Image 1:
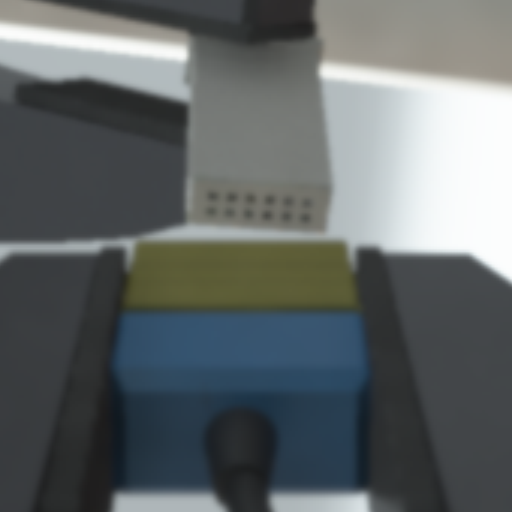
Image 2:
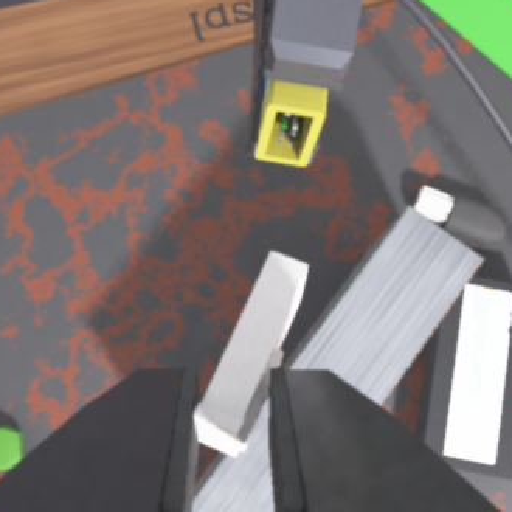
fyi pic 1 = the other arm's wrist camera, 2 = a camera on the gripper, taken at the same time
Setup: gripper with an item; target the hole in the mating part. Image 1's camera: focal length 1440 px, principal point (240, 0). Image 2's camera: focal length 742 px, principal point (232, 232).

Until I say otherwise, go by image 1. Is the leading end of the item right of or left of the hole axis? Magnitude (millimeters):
2 mm right
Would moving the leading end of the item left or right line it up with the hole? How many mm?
2 mm left
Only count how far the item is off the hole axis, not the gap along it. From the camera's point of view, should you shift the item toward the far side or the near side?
The near side
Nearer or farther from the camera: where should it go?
nearer
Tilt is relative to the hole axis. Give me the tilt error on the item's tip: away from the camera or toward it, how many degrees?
Away from the camera, 16°
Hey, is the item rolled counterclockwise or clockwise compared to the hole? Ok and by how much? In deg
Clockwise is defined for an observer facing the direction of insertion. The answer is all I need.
6° counterclockwise
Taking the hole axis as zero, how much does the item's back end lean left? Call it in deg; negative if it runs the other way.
+1
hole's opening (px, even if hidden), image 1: (240, 293)
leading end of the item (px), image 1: (259, 207)
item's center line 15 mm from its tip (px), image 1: (256, 126)
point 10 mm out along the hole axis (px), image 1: (240, 247)
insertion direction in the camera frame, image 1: [0.00, 0.24, -0.97]
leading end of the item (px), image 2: (286, 275)
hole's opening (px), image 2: (288, 137)
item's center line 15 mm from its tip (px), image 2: (253, 352)
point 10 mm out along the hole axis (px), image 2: (282, 183)
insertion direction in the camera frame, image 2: [0.13, -0.89, 0.43]
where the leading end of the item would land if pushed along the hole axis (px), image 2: (301, 145)
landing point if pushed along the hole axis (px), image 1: (263, 322)
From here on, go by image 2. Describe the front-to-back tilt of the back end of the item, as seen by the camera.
Leaning toward the camera
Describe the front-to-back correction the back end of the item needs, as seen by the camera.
Leaning away from the camera
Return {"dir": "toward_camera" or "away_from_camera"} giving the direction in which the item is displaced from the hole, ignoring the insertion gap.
{"dir": "away_from_camera"}
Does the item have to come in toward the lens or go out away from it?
in
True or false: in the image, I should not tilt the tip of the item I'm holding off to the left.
False
